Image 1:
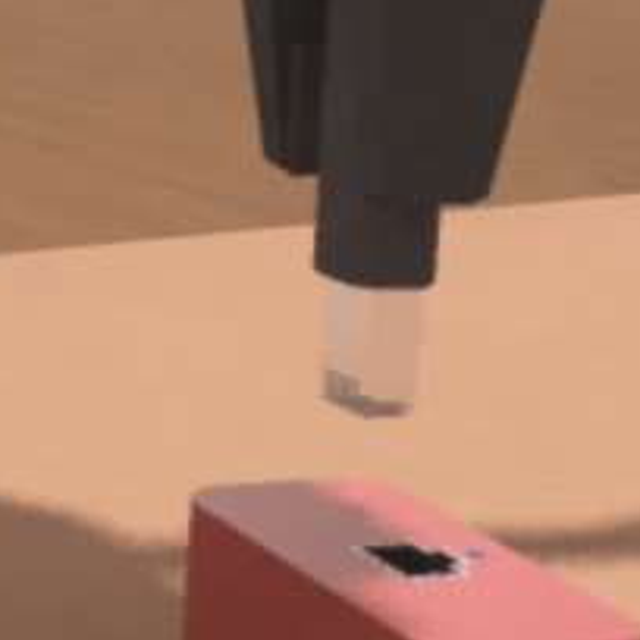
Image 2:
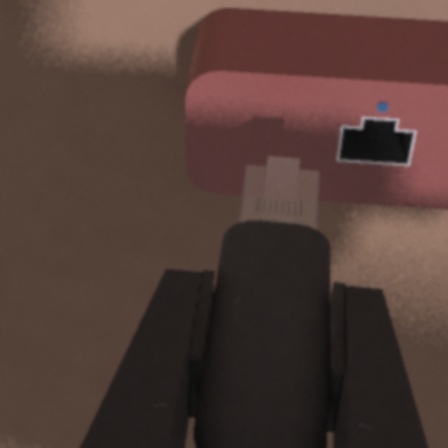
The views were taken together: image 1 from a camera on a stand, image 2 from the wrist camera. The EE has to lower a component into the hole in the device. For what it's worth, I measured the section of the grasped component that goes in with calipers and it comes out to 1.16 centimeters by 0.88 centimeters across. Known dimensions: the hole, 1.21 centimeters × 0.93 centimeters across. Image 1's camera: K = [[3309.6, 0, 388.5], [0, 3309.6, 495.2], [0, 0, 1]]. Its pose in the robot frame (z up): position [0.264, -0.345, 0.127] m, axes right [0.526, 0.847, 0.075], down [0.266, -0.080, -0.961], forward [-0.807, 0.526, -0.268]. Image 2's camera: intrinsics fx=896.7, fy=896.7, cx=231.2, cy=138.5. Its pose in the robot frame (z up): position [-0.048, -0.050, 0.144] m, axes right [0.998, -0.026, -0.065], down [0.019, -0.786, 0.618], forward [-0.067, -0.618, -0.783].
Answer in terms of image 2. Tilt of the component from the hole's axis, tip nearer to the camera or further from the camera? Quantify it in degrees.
further, 1°
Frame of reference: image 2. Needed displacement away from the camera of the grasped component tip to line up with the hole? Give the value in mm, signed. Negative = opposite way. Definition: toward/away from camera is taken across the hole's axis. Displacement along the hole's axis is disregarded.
4
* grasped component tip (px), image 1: [364, 406]
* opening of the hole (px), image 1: [409, 560]
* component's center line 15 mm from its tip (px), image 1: [373, 278]
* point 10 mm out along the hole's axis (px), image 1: [416, 474]
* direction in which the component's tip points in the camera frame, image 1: [-0.07, 0.97, 0.23]
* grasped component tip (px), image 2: [281, 182]
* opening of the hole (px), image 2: [375, 146]
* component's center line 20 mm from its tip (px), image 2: [273, 272]
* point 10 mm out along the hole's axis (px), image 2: [379, 183]
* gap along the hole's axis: 14 mm
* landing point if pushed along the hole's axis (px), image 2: [283, 131]
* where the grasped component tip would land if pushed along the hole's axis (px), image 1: [356, 519]
